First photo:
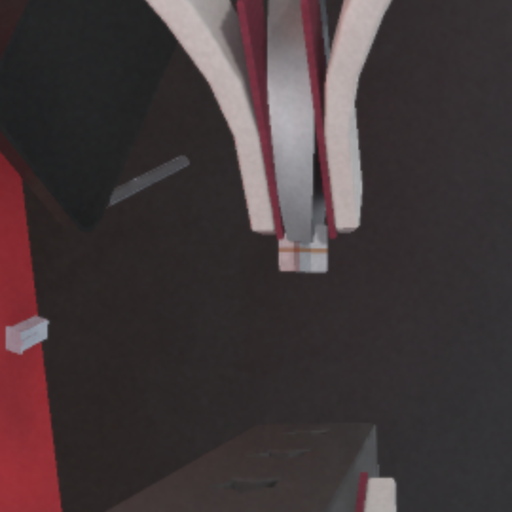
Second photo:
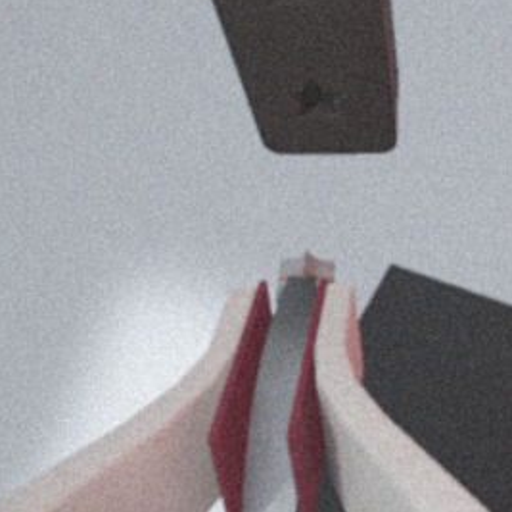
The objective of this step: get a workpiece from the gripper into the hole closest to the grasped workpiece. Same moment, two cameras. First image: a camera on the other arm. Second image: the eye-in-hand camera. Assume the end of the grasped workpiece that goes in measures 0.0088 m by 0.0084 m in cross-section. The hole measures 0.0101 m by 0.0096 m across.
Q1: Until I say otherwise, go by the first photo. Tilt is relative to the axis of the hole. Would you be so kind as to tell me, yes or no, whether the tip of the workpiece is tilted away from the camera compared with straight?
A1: Yes

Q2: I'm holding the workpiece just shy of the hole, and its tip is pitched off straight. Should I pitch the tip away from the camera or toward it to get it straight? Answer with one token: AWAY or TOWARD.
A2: TOWARD

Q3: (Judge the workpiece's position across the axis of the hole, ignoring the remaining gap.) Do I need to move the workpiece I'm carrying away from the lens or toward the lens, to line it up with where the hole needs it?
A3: I need to move it toward the lens.

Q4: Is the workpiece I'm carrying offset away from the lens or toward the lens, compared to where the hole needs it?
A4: It's offset away from the lens.

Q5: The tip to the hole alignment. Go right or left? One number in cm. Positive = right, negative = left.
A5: -0.1

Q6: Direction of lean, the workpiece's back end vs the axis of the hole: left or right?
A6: Right

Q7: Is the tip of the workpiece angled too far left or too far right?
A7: Too far left

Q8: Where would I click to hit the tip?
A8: (304, 271)

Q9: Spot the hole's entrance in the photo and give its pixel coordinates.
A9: (309, 432)

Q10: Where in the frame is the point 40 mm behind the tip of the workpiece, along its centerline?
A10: (300, 27)

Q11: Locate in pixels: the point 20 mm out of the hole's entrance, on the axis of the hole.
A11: (303, 322)

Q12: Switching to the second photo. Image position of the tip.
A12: (309, 264)

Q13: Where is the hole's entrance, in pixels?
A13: (316, 101)

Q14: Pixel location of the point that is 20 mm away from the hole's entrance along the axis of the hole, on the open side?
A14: (309, 202)

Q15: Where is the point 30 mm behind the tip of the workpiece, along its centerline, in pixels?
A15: (288, 443)

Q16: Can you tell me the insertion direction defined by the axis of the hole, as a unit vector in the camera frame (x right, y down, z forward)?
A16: [-0.01, -0.92, 0.40]

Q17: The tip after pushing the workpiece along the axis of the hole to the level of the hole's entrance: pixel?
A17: (319, 116)

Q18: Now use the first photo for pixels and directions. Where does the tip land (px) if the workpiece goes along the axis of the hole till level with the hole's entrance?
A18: (312, 430)

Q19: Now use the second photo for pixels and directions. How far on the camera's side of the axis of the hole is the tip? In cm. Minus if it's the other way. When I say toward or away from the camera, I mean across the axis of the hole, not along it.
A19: -0.4

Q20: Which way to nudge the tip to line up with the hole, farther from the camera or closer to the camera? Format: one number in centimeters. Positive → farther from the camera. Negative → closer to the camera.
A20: -0.4
